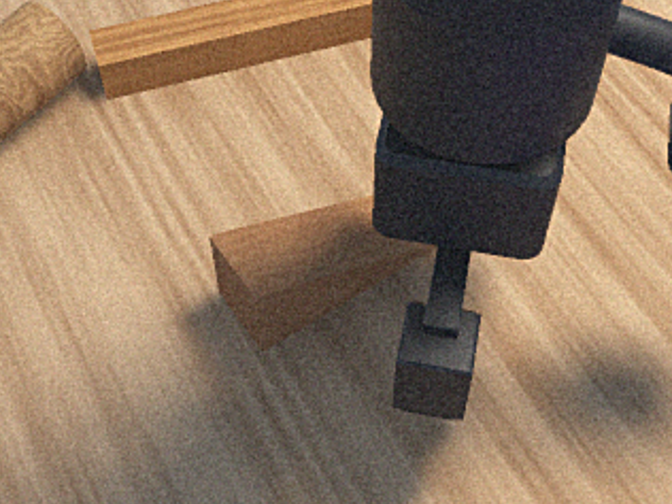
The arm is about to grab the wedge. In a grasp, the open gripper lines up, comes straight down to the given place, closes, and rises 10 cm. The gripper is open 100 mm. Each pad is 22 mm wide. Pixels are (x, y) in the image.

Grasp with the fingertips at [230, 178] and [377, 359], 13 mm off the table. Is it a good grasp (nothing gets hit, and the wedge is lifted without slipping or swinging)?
Yes.
